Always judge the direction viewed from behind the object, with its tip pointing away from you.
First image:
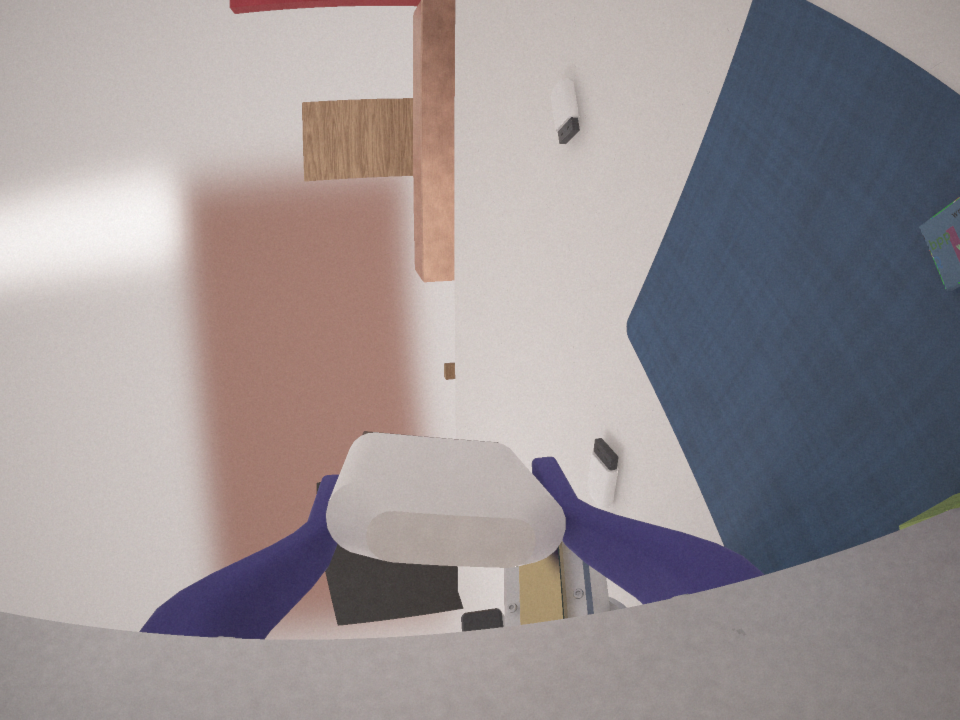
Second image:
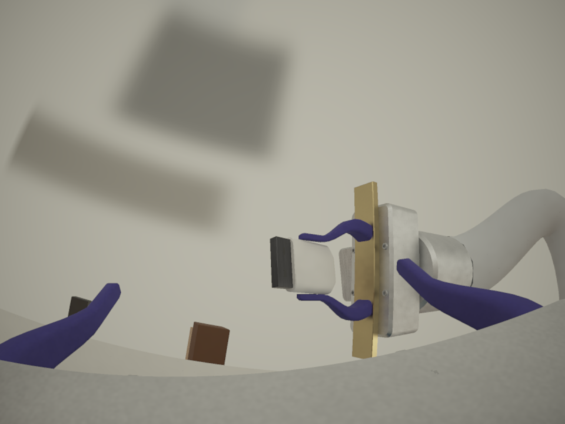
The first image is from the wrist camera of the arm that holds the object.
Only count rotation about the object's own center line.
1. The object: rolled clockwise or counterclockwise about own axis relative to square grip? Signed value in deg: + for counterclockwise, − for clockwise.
-10
